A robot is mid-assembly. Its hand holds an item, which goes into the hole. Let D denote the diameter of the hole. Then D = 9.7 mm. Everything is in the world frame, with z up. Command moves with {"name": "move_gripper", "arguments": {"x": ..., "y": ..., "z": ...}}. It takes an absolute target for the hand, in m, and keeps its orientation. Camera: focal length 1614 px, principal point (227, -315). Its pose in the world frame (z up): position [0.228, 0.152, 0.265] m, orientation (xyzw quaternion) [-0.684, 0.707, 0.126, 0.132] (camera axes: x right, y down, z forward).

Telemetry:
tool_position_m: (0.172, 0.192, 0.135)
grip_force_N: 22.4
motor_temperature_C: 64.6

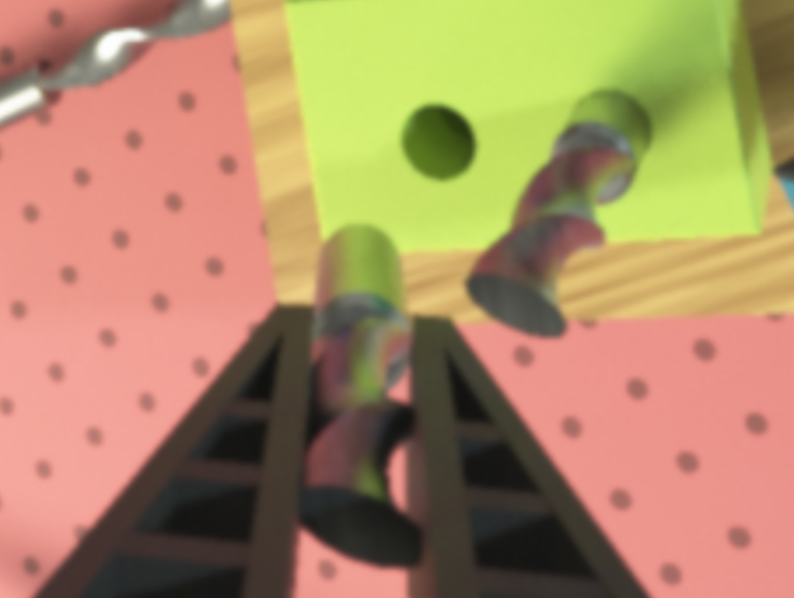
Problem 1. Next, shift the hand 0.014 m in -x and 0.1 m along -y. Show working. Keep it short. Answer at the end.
Now at (0.172, 0.192, 0.135)
Move by (-0.014, -0.100, 0.000)
x: 0.172 - 0.014 = 0.158
y: 0.192 - 0.100 = 0.092
z: 0.135 + 0.000 = 0.135
Answer: {"name": "move_gripper", "arguments": {"x": 0.158, "y": 0.092, "z": 0.135}}
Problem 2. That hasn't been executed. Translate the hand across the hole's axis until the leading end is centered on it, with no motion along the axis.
{"name": "move_gripper", "arguments": {"x": 0.180, "y": 0.188, "z": 0.135}}
